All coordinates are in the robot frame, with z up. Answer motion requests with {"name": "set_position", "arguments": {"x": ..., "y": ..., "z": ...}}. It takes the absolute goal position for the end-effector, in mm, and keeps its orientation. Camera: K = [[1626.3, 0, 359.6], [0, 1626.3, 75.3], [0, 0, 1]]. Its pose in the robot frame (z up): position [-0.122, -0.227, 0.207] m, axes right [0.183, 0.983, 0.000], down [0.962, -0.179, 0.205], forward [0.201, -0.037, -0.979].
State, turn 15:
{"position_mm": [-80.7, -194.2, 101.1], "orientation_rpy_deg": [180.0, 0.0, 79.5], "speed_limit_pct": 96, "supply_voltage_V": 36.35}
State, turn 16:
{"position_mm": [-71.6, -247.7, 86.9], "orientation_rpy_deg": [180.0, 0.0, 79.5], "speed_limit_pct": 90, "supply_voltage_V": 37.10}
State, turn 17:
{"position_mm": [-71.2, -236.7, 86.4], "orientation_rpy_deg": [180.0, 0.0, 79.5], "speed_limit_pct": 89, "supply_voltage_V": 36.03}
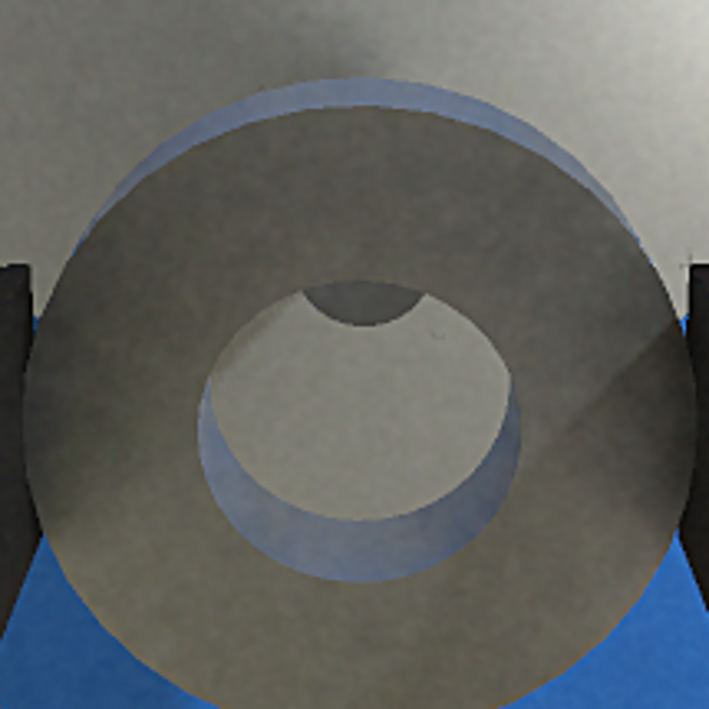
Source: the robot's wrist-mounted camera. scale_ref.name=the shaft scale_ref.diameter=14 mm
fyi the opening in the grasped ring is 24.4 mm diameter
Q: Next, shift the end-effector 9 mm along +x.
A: {"name": "set_position", "arguments": {"x": -62.2, "y": -236.7, "z": 86.4}}
